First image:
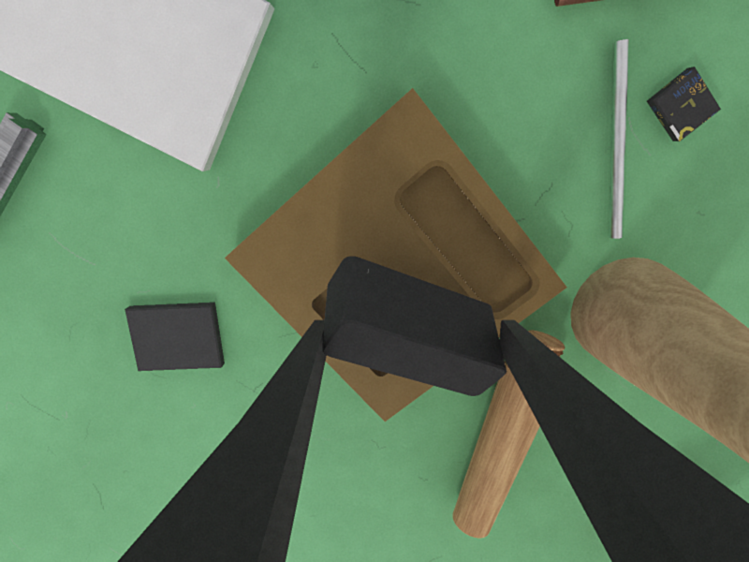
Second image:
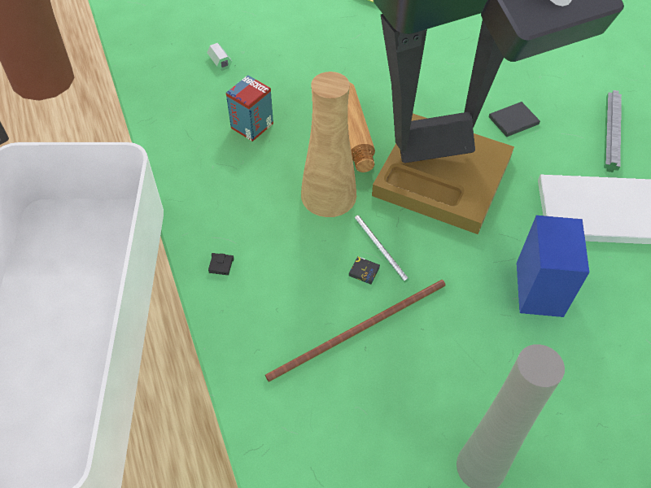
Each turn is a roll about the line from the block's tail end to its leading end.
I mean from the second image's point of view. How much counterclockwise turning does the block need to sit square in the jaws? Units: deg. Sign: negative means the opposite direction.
26.6

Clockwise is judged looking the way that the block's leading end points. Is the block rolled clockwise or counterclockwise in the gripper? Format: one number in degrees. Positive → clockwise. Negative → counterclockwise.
26.6
